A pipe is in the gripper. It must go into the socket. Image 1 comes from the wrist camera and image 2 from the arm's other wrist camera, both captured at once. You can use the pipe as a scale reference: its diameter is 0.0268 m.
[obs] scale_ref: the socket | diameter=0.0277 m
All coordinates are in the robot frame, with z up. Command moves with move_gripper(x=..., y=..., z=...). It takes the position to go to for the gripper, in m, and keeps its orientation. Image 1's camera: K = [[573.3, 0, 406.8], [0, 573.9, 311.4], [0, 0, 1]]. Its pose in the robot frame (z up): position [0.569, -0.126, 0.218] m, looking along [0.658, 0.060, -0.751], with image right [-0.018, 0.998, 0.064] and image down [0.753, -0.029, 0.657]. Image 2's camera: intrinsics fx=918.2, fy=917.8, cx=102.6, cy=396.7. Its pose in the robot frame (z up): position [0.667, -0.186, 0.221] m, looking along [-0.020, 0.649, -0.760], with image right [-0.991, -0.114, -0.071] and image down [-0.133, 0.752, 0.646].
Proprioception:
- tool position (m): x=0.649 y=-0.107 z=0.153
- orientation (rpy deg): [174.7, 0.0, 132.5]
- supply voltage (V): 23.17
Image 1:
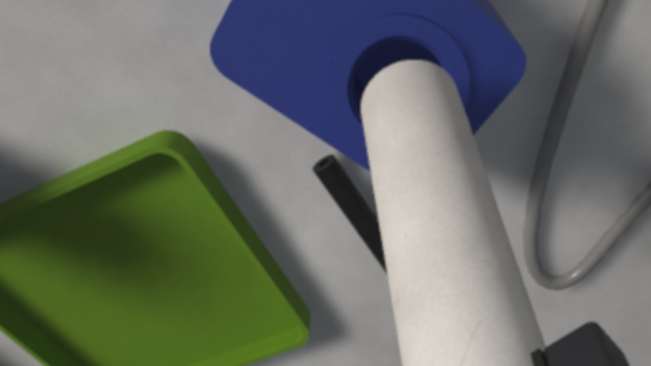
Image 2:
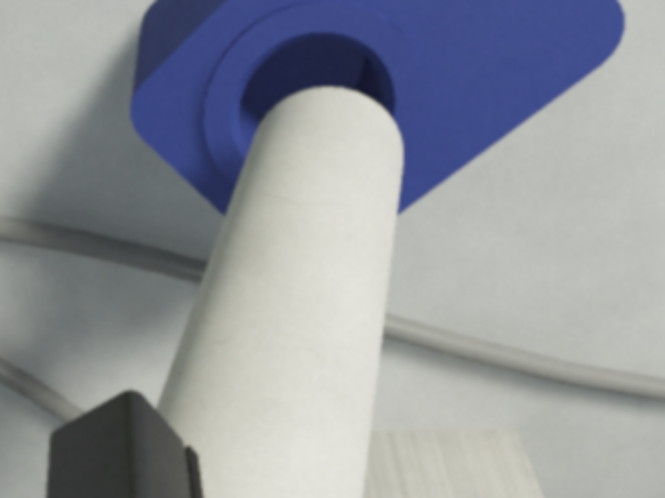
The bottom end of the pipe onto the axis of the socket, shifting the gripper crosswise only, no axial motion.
move_gripper(x=0.650, y=-0.109, z=0.153)
